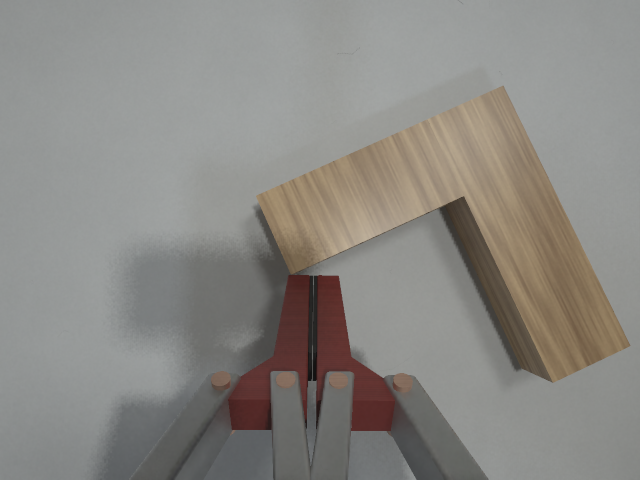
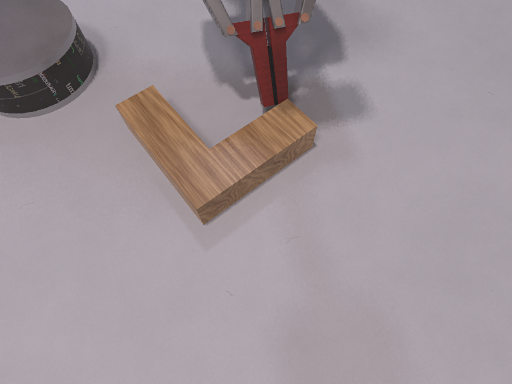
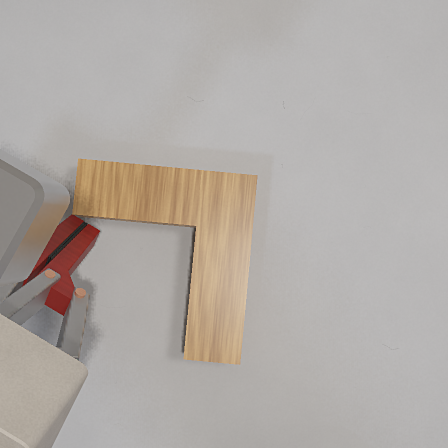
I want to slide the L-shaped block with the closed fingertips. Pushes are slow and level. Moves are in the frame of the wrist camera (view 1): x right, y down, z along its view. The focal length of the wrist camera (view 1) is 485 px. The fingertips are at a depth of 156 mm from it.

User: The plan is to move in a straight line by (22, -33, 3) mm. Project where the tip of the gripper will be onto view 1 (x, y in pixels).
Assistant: (381, 185)

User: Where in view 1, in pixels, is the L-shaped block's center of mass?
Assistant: (451, 221)

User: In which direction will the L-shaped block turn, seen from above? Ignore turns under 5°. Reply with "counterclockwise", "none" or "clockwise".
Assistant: clockwise

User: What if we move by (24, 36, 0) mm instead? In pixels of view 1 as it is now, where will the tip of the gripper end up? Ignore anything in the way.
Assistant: (387, 401)

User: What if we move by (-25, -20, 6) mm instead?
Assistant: (240, 227)

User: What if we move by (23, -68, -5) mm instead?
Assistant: (387, 71)
